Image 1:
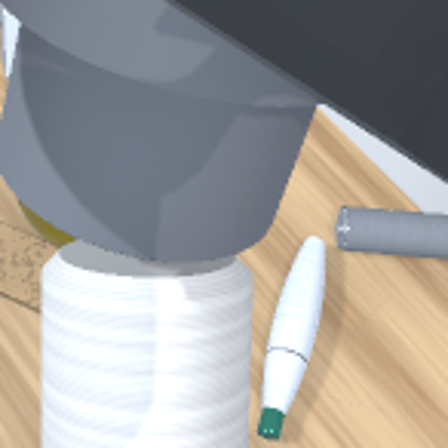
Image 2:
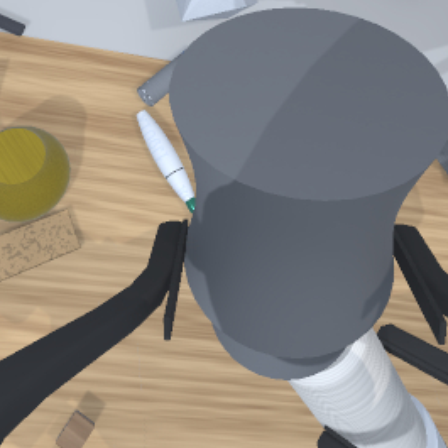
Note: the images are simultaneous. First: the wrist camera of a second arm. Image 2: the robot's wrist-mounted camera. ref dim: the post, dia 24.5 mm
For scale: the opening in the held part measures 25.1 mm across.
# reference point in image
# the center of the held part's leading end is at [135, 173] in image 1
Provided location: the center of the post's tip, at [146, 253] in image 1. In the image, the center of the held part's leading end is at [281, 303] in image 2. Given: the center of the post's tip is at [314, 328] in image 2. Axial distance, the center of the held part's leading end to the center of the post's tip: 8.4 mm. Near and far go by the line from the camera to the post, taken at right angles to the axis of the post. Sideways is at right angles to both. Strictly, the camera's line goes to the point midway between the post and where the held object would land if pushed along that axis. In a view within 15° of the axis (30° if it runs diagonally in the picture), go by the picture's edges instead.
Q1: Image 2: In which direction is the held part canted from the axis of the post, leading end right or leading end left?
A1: Left
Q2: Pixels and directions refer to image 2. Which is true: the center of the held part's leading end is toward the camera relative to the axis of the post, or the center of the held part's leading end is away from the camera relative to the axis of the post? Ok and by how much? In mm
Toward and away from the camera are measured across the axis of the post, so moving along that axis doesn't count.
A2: 5.0 mm away
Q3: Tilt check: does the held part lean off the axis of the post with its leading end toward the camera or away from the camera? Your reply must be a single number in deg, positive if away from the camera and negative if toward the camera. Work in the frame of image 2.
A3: 17
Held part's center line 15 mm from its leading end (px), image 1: [166, 65]
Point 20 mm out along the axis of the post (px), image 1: [149, 82]
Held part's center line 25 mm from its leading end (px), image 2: [288, 244]
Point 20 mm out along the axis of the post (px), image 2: [284, 281]
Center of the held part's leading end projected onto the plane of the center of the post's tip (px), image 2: [293, 321]
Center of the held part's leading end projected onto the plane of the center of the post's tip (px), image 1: [134, 241]
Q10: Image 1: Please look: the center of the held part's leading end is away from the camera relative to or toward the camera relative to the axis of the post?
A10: Away
